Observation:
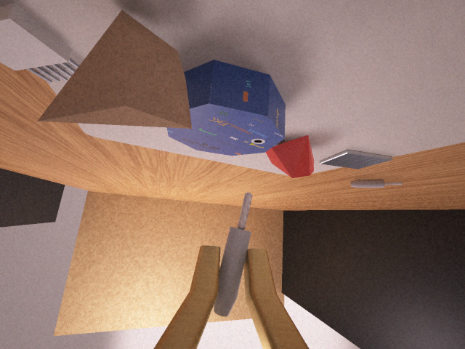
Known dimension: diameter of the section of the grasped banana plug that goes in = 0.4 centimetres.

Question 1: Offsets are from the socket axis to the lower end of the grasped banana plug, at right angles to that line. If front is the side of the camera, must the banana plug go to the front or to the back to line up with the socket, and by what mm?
To the back, 3.1 mm.

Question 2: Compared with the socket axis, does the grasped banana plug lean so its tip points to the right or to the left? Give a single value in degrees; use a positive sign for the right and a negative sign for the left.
9

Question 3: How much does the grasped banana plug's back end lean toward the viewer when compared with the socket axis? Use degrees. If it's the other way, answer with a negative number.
4

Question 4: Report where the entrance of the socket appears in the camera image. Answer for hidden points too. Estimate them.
[258, 141]

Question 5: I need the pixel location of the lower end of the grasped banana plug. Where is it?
[249, 193]

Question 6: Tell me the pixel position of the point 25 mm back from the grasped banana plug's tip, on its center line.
[237, 244]

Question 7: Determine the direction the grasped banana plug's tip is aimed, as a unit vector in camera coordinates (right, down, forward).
[0.25, -0.93, 0.26]

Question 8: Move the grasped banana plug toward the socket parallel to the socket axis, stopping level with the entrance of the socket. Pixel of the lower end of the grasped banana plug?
[252, 138]

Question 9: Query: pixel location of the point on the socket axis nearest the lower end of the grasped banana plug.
[255, 194]
